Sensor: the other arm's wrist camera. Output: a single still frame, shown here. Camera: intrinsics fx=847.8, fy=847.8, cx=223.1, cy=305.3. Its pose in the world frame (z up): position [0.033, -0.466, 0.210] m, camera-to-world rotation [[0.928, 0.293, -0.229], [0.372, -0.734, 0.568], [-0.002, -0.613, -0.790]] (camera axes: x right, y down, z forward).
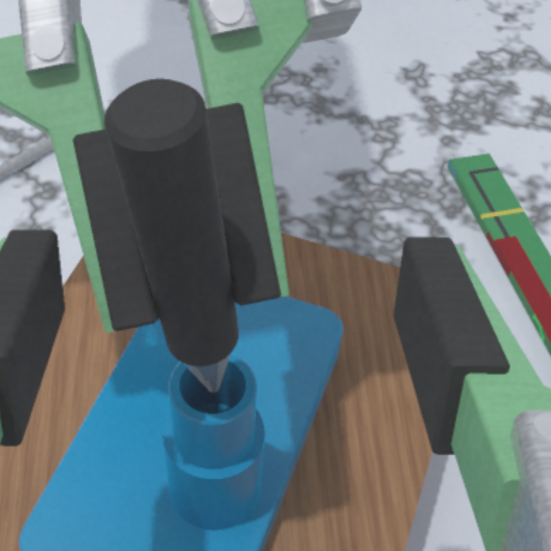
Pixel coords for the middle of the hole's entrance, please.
(212, 384)

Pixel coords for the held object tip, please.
(213, 387)

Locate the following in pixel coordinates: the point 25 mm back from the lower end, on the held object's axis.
(196, 306)

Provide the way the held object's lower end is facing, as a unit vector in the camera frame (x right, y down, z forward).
[0.09, 0.57, 0.82]

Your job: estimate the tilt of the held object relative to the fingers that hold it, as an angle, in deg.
53 deg

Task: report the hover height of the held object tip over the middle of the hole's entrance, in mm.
1.9 mm

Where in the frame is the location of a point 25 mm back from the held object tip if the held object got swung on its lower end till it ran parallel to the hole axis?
(211, 299)

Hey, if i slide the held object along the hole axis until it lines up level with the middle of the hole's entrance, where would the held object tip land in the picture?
(213, 392)

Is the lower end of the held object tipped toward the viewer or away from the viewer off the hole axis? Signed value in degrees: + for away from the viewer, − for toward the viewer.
3

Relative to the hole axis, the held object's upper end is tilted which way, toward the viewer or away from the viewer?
toward

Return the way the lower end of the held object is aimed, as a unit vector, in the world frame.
[0.07, 0.09, -0.99]

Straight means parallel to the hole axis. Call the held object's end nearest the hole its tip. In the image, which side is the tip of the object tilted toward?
Right

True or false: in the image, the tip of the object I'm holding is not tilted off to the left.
True

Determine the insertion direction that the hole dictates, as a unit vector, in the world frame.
[0.00, 0.00, -1.00]

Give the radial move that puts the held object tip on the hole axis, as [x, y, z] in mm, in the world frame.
[-0.8, 1.4, 0.0]

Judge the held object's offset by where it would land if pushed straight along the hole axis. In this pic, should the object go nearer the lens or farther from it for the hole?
Farther

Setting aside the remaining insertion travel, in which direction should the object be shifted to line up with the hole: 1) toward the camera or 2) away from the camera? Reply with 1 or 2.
2

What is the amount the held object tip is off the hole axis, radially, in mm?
1.7 mm
